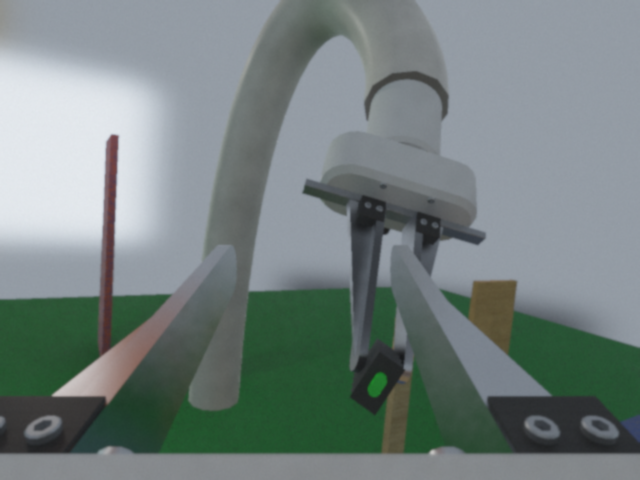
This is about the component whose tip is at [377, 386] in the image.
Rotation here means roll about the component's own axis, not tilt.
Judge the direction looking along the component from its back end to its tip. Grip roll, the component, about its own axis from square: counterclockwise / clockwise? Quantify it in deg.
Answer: 19° counterclockwise
